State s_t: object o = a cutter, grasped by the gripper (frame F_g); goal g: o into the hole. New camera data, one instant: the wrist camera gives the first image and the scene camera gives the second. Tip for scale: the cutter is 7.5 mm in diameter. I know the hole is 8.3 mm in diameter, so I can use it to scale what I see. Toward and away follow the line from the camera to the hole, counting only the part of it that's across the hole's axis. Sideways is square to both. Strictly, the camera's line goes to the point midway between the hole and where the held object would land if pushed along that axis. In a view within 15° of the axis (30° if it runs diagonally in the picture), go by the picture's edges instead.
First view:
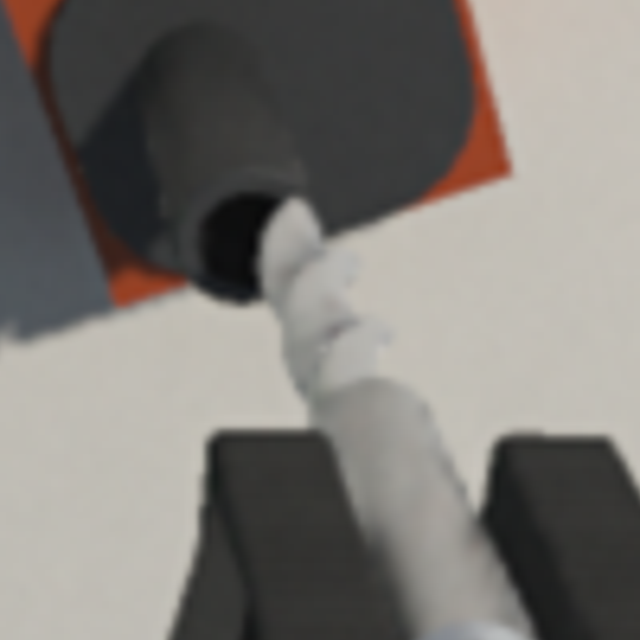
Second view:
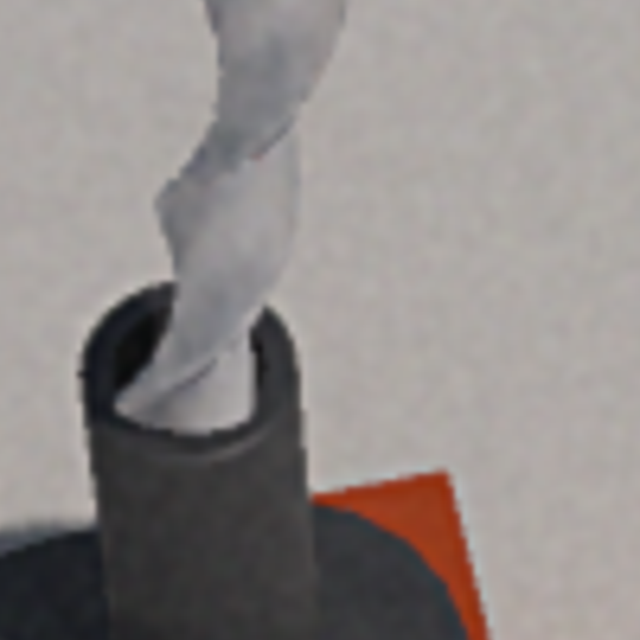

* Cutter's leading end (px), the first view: (300, 244)
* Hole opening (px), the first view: (247, 239)
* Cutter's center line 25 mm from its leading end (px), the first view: (332, 331)
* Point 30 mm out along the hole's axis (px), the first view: (303, 414)
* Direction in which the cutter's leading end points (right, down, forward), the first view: [0.05, -0.36, 0.93]
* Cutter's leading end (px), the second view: (184, 405)
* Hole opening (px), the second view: (188, 367)
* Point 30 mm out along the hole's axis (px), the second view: (154, 50)
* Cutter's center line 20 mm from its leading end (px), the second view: (231, 188)
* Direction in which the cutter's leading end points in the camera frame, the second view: [-0.18, 0.51, 0.84]
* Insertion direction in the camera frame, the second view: [0.00, 0.48, 0.88]
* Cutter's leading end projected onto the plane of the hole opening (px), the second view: (187, 427)
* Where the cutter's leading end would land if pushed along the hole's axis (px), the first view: (296, 233)
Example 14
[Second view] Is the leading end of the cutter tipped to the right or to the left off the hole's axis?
Left
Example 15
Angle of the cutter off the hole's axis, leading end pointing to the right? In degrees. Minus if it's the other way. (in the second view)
-10.4
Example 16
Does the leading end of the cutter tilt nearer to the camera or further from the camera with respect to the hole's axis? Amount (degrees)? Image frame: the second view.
1.3 deg nearer
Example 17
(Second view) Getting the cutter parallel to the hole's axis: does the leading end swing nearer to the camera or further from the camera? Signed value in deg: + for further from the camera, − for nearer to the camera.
1.3
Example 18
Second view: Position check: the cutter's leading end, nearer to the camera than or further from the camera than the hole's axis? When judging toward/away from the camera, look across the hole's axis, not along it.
Nearer
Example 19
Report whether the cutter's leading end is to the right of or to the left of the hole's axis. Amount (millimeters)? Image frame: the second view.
0.4 mm left
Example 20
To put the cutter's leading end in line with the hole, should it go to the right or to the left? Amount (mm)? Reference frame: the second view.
0.4 mm right
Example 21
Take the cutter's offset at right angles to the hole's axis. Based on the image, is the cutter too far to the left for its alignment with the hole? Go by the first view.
No
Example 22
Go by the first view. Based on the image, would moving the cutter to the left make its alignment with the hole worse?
No
